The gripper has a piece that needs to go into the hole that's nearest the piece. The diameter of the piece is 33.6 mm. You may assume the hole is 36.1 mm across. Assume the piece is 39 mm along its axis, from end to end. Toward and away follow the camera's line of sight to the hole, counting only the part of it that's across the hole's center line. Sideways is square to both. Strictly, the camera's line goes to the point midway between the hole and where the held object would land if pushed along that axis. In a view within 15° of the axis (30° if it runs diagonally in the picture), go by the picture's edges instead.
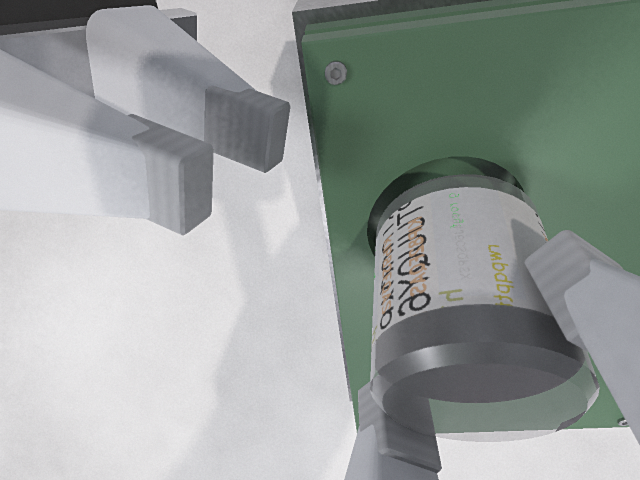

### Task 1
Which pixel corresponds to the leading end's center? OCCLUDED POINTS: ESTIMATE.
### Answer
[453, 230]
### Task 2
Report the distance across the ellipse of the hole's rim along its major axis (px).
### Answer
164
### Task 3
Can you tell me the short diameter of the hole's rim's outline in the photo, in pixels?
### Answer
123
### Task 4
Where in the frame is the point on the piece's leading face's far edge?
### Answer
[468, 270]
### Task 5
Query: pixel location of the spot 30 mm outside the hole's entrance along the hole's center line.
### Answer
[482, 330]
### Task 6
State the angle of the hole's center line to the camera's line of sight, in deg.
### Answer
39
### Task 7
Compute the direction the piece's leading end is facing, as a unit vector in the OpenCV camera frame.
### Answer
[0.12, -0.72, 0.68]
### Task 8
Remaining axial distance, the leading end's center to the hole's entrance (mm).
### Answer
3.7 mm
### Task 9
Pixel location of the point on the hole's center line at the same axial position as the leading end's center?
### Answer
[448, 237]
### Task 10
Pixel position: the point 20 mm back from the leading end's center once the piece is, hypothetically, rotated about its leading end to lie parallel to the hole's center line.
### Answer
[478, 295]
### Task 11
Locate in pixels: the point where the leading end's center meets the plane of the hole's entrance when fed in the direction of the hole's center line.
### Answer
[449, 220]
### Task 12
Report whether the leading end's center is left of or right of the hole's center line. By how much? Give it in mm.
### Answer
1.4 mm right
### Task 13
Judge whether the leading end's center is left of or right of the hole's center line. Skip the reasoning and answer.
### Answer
right
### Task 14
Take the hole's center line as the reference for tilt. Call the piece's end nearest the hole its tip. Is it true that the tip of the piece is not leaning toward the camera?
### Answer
No
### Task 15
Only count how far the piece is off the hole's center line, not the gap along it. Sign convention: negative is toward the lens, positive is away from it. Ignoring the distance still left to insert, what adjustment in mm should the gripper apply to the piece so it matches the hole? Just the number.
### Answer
1.7
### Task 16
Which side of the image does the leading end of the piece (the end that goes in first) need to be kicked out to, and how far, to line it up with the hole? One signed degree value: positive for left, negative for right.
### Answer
9°
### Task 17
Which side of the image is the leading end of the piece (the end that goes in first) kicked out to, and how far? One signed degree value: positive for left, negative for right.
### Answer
-9°
